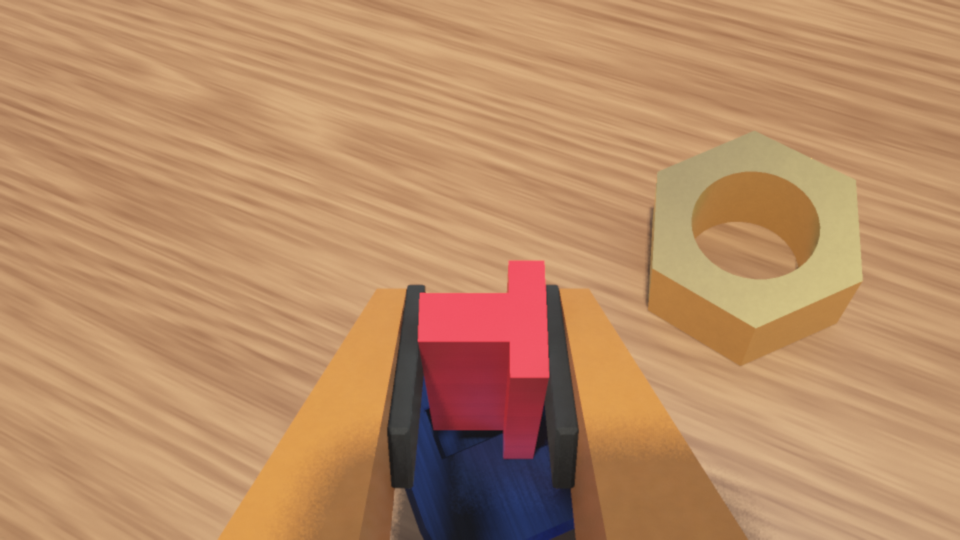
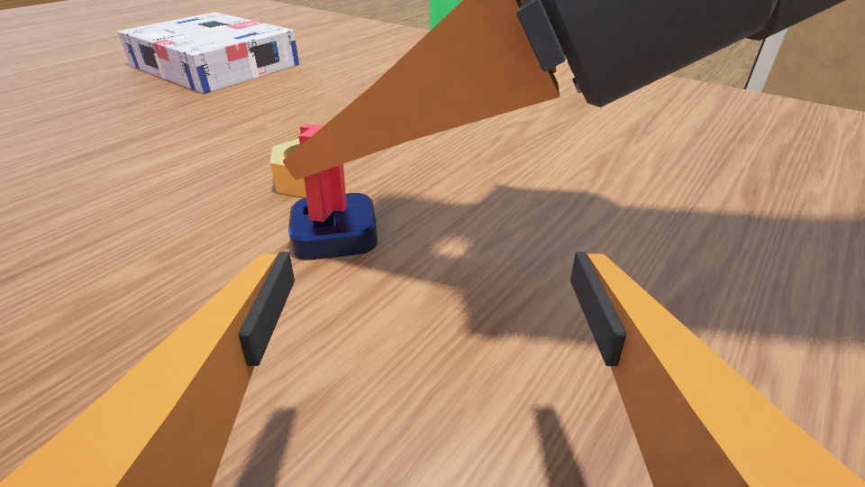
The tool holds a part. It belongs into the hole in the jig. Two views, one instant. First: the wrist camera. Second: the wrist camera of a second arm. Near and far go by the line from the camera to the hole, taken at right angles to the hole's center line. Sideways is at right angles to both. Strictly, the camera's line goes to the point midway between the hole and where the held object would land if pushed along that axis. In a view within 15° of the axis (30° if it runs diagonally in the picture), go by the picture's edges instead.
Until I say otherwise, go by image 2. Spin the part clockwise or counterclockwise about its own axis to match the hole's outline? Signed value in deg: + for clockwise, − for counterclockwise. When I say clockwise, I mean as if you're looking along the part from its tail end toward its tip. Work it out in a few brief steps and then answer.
Across its tip, its midline runs from [307, 211] to [340, 214]
Matched to the hole, that would run from [305, 214] to [341, 211]
So it's rolled about 22° clockwise
So: -22
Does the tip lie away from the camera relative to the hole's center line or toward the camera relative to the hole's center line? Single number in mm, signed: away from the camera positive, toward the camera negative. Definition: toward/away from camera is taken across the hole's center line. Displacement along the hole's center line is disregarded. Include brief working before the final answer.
Image 2: tip at [323, 212], hole at [323, 215]
Image 1: tip at [482, 410], hole at [484, 411]
Let g be the gap along the axis, d the offset away from image 2's camera, and s the offset to the right in image 2
s ≈ 0.1 mm
In image 2 it looks 0.9 mm out along the axis: 0.84 g + 0.54 d = 0.9
In image 1 it looks -0.2 mm across the axis (right is positive): 1.0 d + 0.09 s = -0.2
Solving: g = 1.2 mm, d = -0.2 mm
So: -0.2
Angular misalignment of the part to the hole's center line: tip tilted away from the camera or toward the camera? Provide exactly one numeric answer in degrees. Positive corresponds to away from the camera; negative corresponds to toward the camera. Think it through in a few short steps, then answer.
If it were straight, the part would be seen about 58° from end-on
It's seen about 64° from end-on
Its tail end leans 64 - 58 = 6° away from the camera, so its tip points toward the camera
So: -6
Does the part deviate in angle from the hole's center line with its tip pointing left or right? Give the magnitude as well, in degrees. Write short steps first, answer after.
Tip at [323, 212]
30 mm back along its center line: [316, 145]
If it were straight, that would be at [313, 149]
The difference has a component of 3.9 px right
At about 2.56 px/mm, that's 3.9 / 2.56 = 1.5 mm
Its tail end leans asin(1.5 / 30) = 3° that way, so its tip points left
So: Left, 3°
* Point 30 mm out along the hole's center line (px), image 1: [455, 341]
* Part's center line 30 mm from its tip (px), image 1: [482, 336]
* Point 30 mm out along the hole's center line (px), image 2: [313, 152]
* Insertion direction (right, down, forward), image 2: [0.00, 0.80, 0.60]
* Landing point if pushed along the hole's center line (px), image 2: [324, 215]
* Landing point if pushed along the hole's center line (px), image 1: [483, 412]
